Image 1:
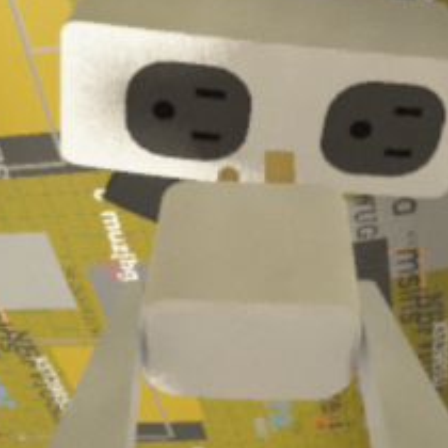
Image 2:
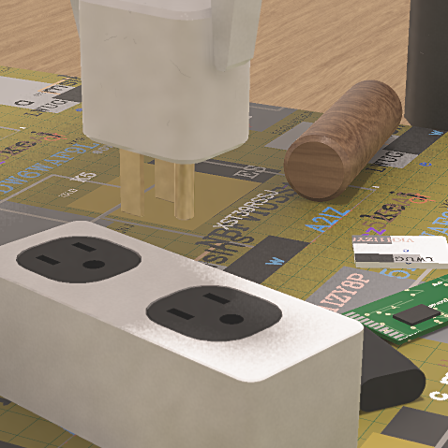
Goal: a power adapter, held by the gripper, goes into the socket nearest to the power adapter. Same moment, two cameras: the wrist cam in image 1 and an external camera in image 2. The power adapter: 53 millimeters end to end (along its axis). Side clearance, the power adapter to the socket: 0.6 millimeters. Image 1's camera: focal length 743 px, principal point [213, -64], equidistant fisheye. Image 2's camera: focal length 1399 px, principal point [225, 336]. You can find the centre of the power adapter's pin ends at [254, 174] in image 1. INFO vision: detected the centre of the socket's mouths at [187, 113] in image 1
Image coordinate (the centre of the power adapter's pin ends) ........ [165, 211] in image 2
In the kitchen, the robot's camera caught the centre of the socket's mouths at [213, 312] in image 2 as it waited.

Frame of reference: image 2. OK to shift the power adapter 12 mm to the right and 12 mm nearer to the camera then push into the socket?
Not yet. Roll the power adapter 5 degrees clockwise, as seen from its back end. Then make that move, and push it straight in.
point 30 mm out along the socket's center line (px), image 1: [175, 188]
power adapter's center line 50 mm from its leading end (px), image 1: [249, 347]
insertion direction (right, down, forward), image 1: [0.05, -0.32, 0.94]
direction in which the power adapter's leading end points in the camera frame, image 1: [0.06, -0.32, 0.94]
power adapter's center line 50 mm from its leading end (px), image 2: [164, 6]
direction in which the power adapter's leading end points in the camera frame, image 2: [-0.01, 0.90, 0.44]
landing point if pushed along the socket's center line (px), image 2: [166, 292]
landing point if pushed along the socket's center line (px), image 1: [255, 122]
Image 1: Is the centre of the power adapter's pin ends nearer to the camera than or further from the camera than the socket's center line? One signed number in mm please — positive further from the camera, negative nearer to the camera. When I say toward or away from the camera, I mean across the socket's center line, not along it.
1
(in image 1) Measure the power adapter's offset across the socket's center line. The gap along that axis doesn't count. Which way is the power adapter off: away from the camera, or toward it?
away
